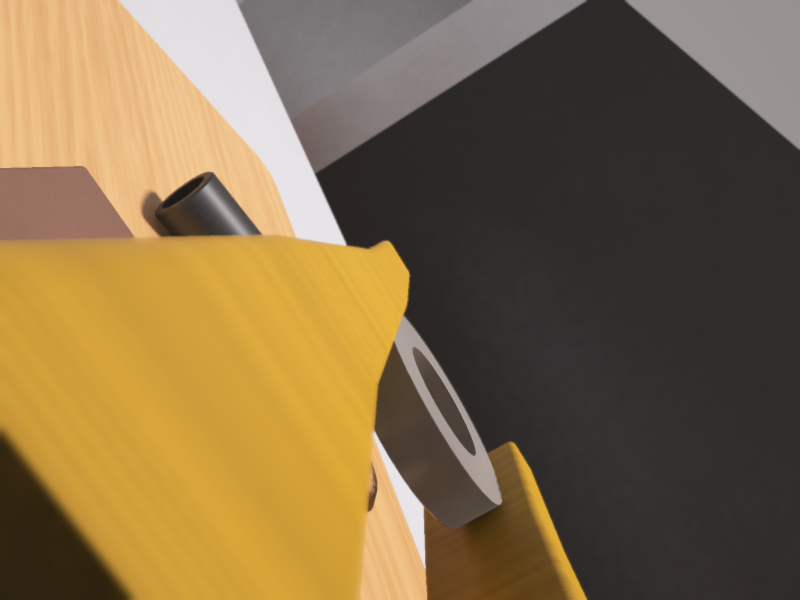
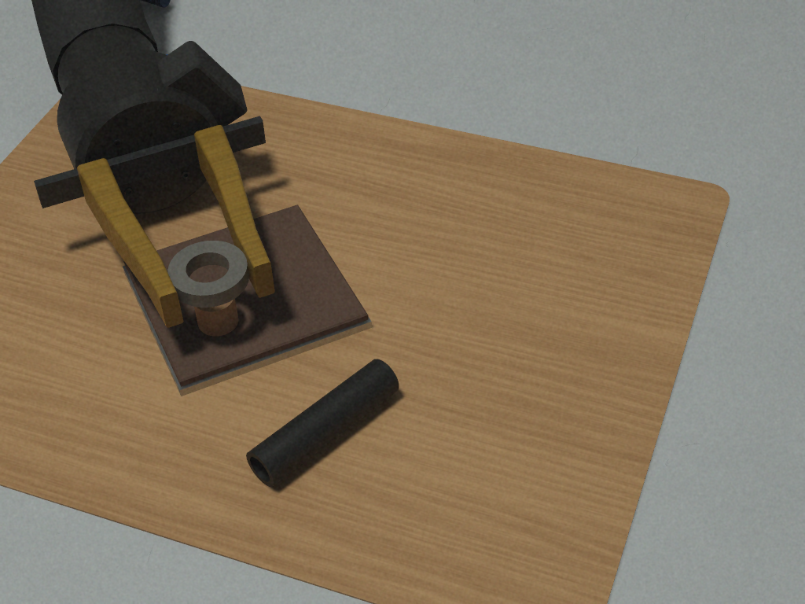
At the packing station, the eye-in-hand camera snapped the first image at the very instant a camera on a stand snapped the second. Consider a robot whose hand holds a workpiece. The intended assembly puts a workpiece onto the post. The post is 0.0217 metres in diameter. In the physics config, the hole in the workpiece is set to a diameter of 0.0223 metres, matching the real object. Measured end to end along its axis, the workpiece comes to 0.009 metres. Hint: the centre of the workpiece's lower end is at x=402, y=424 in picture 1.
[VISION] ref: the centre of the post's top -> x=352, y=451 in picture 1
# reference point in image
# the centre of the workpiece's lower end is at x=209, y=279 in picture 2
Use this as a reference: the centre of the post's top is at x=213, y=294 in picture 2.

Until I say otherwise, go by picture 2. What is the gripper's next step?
It's lined up and straight, so push it straight on.
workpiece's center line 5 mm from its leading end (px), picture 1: x=425, y=410
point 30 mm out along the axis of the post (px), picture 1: x=493, y=371
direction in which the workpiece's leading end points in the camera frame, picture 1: [-0.85, 0.51, 0.12]
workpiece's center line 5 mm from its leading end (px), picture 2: x=208, y=272
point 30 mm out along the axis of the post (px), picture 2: x=204, y=252
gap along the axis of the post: 11 mm
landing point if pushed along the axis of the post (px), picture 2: x=212, y=294
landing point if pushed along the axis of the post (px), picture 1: x=352, y=452
